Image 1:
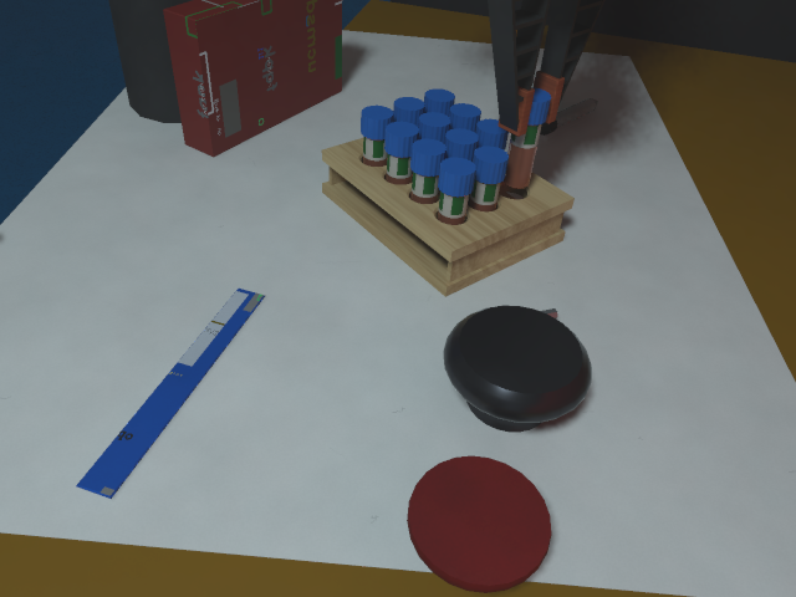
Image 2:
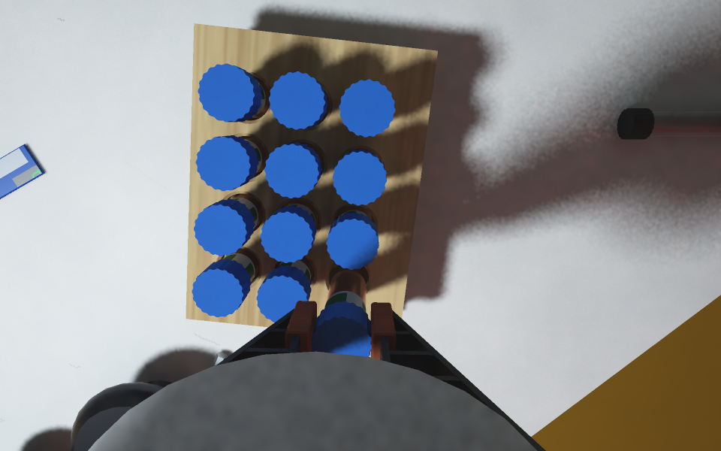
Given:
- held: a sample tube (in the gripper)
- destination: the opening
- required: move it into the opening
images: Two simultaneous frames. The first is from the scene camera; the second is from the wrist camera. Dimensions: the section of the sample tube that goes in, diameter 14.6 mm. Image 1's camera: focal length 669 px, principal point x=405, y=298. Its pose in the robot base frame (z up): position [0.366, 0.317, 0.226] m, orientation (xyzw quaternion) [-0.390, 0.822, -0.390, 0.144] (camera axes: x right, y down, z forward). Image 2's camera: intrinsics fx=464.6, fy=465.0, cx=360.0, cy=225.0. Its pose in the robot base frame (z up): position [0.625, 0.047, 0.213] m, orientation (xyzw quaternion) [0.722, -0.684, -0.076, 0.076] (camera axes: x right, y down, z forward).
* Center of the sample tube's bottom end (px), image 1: x=515, y=182
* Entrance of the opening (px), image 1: x=513, y=190
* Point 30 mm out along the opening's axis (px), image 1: x=522, y=141
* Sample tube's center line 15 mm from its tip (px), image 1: x=520, y=158
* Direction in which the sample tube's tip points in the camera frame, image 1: [-0.06, 0.75, 0.66]
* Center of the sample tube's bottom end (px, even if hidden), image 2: x=348, y=286
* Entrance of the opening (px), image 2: x=348, y=279
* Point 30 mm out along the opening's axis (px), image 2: x=345, y=307
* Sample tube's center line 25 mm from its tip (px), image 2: x=345, y=310
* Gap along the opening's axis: 5 mm
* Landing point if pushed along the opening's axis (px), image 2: x=348, y=281
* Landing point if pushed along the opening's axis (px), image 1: x=514, y=190
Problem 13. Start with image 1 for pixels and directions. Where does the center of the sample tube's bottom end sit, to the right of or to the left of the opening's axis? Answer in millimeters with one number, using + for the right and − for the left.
1
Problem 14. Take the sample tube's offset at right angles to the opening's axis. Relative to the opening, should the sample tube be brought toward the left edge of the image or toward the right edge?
It should be brought toward the left edge.
